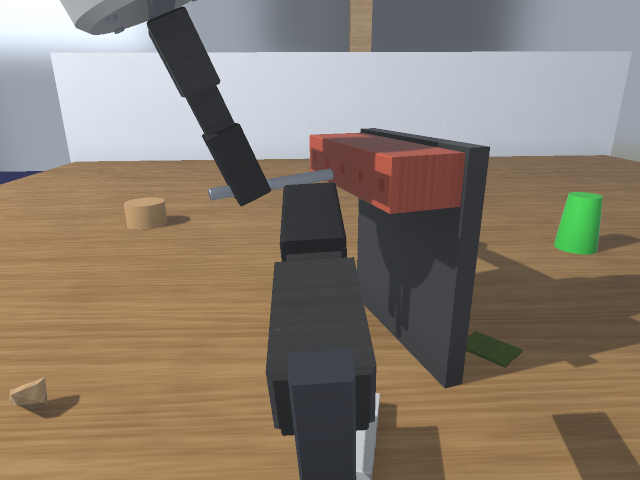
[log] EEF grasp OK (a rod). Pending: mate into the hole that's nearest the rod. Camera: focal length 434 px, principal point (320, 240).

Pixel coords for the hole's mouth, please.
(342, 168)
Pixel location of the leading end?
(331, 174)
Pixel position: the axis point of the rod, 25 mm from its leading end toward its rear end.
(290, 180)
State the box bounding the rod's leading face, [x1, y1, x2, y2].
[328, 168, 333, 179]
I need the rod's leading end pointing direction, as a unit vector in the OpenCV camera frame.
[0.90, -0.21, 0.39]
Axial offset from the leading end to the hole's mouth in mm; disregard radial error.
6.7 mm
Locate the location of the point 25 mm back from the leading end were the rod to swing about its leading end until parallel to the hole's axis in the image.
(288, 176)
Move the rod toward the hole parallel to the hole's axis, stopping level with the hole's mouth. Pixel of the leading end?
(342, 173)
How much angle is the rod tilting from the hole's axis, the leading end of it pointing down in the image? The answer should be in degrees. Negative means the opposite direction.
-5
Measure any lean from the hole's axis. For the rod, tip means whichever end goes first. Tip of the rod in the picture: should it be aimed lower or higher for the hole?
lower
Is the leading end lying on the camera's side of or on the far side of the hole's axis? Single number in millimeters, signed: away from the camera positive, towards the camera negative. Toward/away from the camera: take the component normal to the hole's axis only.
0.5
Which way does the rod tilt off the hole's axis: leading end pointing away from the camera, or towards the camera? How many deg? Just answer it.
6° away
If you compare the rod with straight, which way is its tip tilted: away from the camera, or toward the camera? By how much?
Away from the camera, 6 degrees
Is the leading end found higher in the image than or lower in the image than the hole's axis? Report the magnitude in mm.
2.5 mm lower
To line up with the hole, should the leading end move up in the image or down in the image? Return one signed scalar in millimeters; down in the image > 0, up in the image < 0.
-2.5
